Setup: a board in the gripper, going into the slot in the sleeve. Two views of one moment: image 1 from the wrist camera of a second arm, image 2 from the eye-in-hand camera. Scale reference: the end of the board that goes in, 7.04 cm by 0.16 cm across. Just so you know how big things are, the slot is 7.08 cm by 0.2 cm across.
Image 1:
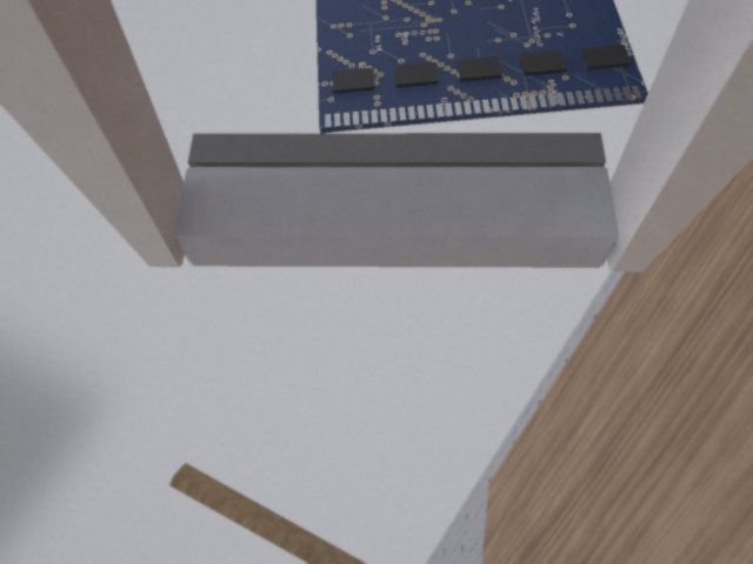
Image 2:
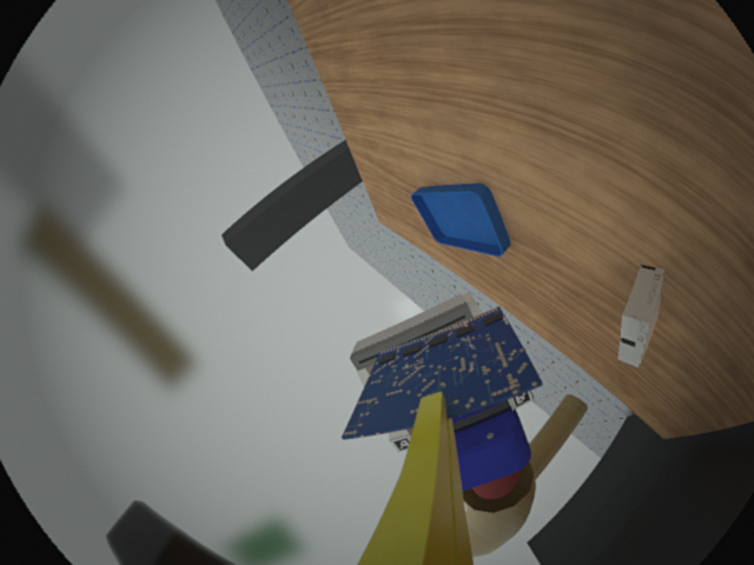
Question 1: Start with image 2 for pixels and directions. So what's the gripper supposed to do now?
Tilt the board's rear end 5.4° to the right, pivoting on its leading end. Shift the board 16.0 mm to the left and 10.5 mm further from the camera. Then push it straight in.
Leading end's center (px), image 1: x=483, y=116
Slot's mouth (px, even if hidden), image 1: x=395, y=149
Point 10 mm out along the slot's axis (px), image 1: x=395, y=111
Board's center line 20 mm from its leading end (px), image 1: x=471, y=51
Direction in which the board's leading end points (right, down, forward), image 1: [0.07, 0.86, -0.51]
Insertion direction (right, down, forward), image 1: [-0.02, 0.88, -0.47]
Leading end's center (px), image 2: x=438, y=332
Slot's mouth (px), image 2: x=410, y=341
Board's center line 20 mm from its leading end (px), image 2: x=437, y=350
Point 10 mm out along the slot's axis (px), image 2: x=409, y=349
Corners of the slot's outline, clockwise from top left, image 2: x=359, y=361, x=462, y=315, x=464, y=318, x=361, y=363
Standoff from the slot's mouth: 12.0 mm
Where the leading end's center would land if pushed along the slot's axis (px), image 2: x=436, y=323
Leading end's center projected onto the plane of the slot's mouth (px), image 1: x=486, y=161
